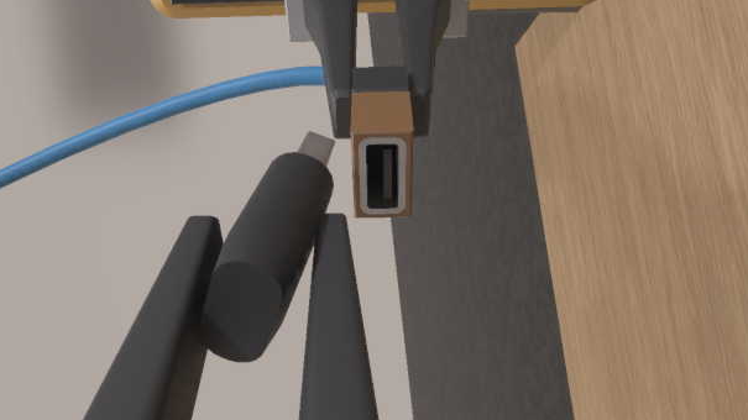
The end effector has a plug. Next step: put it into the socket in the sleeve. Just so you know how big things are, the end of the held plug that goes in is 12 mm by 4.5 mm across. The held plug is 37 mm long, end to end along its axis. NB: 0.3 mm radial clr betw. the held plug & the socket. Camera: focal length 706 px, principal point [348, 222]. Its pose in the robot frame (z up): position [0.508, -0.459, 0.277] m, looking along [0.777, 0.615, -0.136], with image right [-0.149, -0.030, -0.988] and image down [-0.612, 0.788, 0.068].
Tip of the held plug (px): [311, 167]
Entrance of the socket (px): [382, 177]
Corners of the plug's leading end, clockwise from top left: [308, 129], [336, 139], [314, 202], [288, 192]
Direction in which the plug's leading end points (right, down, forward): [0.18, -0.51, 0.84]
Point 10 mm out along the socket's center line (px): [383, 214]
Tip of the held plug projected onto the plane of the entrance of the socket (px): [312, 160]

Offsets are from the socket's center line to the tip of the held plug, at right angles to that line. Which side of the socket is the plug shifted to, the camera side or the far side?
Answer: The camera side, 2.8 mm.

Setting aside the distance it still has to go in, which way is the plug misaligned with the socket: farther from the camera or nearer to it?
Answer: Nearer

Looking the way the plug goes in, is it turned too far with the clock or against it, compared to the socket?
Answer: With it

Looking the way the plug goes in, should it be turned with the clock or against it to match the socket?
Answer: Against it

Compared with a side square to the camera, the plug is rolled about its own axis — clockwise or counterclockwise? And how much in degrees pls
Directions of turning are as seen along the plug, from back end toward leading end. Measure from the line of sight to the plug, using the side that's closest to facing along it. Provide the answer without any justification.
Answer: 7° counterclockwise

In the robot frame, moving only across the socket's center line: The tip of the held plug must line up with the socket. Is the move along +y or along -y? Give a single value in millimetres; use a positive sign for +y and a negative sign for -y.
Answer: 2.8

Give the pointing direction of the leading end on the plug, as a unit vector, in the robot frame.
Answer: [0.94, 0.11, -0.32]

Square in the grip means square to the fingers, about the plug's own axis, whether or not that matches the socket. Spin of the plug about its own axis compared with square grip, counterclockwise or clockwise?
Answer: Clockwise

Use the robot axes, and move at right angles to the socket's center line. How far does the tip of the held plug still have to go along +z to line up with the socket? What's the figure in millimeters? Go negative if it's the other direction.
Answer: -11.2

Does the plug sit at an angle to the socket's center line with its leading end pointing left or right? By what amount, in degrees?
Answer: 9° right

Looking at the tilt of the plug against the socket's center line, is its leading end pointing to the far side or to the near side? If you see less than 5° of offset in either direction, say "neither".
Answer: Far side

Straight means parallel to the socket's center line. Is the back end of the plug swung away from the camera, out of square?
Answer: No

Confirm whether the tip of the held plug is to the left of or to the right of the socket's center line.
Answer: Left

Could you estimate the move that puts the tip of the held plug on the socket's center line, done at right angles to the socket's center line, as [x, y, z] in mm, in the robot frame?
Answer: [-1.9, 2.8, -11.2]
